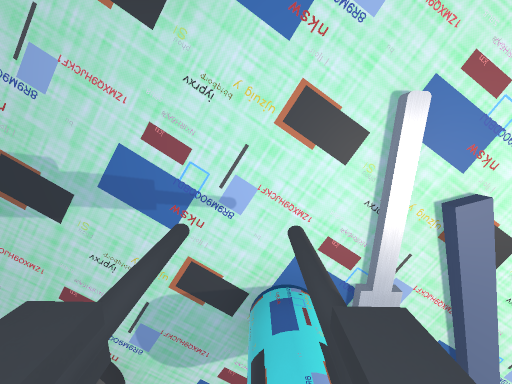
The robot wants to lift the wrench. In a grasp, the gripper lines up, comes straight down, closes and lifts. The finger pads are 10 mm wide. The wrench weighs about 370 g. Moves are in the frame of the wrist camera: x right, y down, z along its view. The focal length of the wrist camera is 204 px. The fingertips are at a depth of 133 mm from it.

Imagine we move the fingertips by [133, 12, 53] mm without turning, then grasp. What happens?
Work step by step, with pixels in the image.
Open fingertips: [355, 232] and [424, 233]
Their height above the table: 5 mm
Way in: clear.
The fingers overlap it by 6 mm from their tips.
Width at the pads: 17 mm
Once gripped, the pads press on it head-on.
Weight: about 370 g
Center of mass: [388, 233], 0 mm horizontally from the middle of where it's gripped
The pads can hold that.
Answer: It's held firmly, and lifts cleanly.

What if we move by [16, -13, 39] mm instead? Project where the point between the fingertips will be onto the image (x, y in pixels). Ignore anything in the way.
[262, 207]

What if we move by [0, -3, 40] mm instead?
[242, 218]

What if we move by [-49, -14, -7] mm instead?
[158, 209]

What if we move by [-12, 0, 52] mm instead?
[230, 219]
